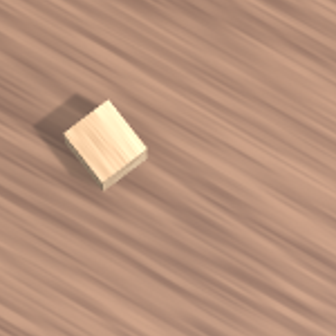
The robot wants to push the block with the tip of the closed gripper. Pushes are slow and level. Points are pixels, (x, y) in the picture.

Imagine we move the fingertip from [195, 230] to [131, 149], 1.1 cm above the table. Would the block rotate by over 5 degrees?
Yes.
